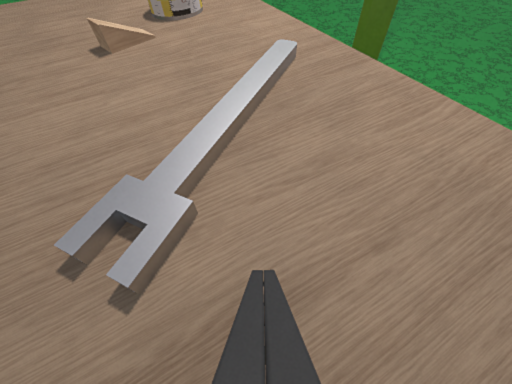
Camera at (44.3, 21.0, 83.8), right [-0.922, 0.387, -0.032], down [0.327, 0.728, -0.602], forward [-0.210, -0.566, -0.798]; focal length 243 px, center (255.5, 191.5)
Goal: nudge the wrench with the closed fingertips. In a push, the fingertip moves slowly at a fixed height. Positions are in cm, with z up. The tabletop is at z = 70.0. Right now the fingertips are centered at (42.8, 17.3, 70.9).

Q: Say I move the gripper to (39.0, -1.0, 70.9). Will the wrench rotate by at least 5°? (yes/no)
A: yes

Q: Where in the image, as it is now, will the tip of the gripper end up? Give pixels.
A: (223, 89)

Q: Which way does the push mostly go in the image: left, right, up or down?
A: up
